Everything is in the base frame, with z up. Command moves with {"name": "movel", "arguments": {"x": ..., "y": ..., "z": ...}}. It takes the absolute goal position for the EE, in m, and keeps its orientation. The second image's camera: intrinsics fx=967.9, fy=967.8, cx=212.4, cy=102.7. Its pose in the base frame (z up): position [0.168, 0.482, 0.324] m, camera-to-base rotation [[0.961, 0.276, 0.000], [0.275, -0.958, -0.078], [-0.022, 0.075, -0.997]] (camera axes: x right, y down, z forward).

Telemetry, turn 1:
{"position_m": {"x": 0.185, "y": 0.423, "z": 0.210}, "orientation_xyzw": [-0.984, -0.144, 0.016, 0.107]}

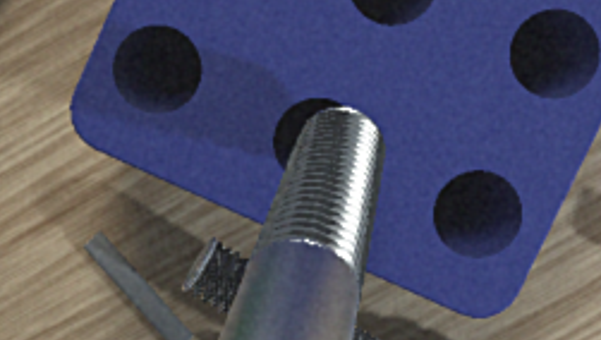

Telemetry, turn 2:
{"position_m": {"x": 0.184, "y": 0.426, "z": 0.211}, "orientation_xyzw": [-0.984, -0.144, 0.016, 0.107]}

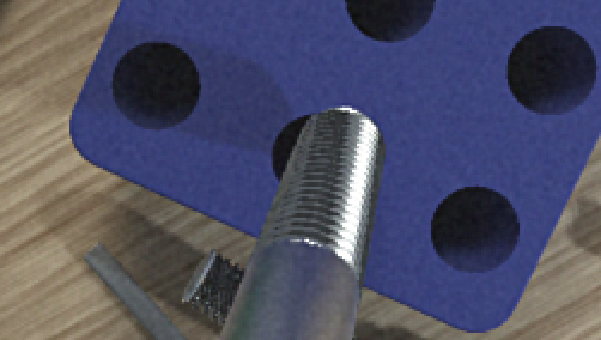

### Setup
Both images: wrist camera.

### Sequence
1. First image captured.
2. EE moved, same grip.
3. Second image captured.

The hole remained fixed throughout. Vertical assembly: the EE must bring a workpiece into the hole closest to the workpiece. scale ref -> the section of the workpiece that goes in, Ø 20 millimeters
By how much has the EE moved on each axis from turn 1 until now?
{"x": -0.001, "y": 0.003, "z": 0.001}
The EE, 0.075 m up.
{"name": "movel", "arguments": {"x": 0.184, "y": 0.426, "z": 0.286}}
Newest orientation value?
[-0.984, -0.144, 0.016, 0.107]
